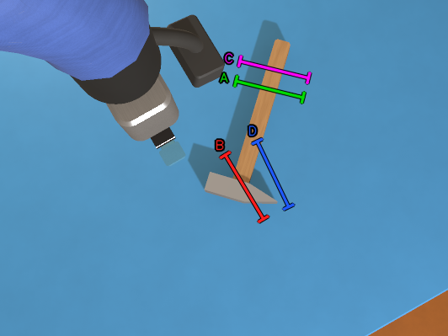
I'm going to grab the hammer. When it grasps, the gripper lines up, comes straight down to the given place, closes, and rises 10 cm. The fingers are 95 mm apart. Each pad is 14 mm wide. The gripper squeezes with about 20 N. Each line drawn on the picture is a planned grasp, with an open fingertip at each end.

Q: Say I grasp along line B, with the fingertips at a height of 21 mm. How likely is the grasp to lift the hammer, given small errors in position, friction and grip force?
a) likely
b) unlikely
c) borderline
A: a
